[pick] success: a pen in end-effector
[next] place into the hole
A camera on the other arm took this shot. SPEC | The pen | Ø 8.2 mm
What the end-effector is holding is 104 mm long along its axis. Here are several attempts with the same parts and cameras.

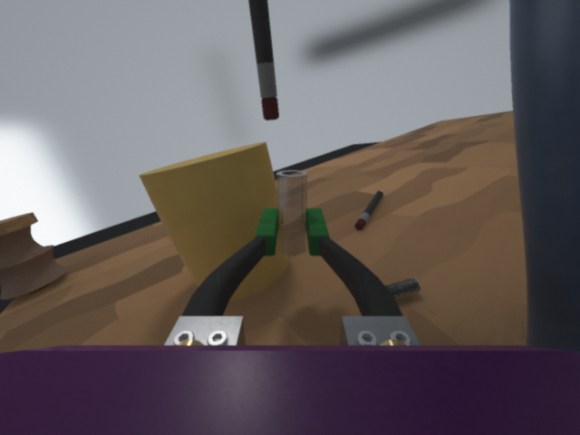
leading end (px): (271, 119)
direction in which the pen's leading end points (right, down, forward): [0.08, 0.89, 0.45]

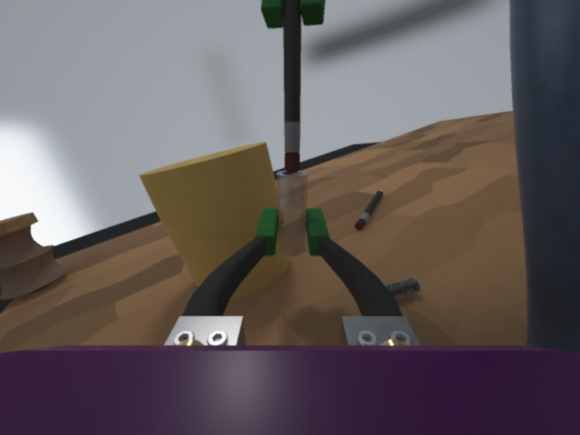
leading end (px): (292, 171)
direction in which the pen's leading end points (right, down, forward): [0.00, 0.94, 0.34]

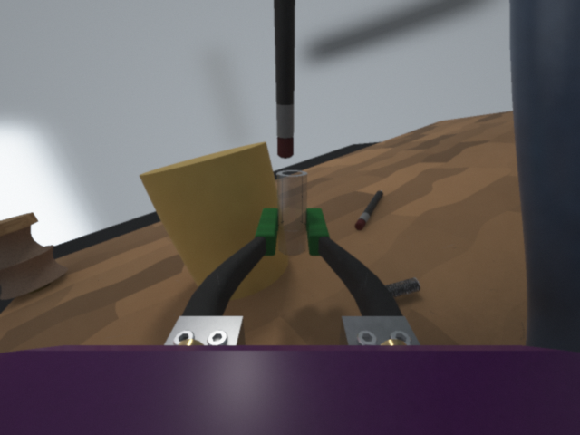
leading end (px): (285, 156)
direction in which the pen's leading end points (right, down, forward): [-0.01, 0.85, 0.53]

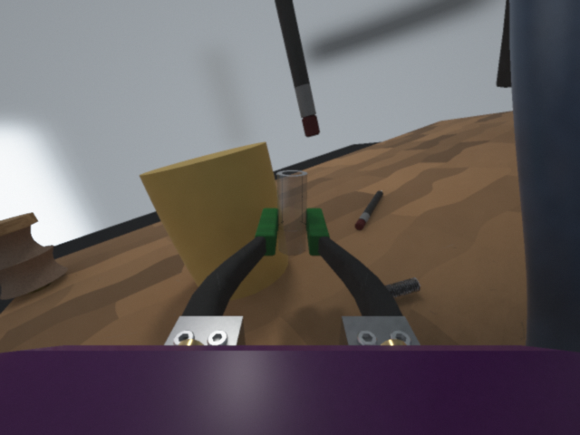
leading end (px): (313, 136)
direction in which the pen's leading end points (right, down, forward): [0.25, 0.93, 0.29]

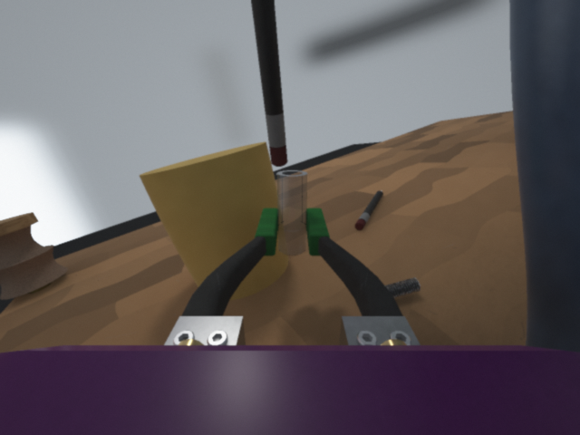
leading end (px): (279, 163)
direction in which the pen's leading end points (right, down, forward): [0.06, 0.79, 0.61]
